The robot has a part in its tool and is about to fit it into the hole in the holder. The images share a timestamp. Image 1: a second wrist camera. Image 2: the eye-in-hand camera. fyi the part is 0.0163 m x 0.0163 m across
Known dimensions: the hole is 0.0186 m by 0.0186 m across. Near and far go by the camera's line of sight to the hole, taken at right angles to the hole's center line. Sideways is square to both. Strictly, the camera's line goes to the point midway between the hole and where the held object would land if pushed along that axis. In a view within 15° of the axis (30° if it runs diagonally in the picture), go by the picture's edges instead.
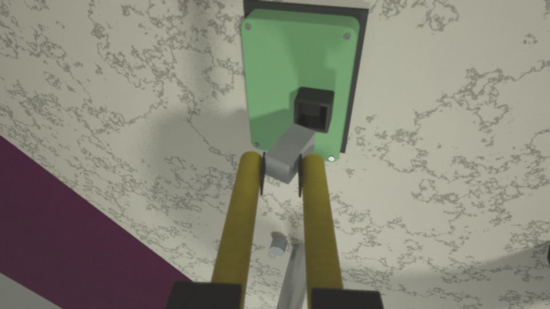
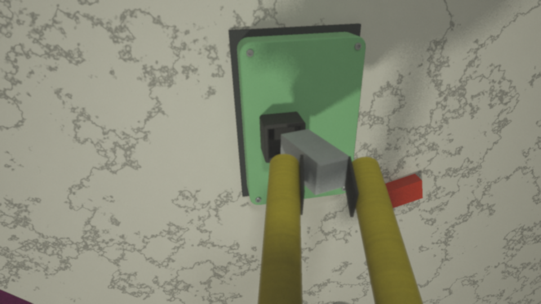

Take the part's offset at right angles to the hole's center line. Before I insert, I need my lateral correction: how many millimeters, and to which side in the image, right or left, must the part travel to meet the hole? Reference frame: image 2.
3.6 mm, left
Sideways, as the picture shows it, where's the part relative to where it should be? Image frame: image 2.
Too far right
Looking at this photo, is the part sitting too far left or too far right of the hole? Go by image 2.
It's sitting too far right.
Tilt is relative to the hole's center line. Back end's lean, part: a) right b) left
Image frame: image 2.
a
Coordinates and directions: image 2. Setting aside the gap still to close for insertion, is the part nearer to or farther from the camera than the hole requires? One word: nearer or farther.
nearer
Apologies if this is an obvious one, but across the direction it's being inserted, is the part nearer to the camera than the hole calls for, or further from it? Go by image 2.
nearer
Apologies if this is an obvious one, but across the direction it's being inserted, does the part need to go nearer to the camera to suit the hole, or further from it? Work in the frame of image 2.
further
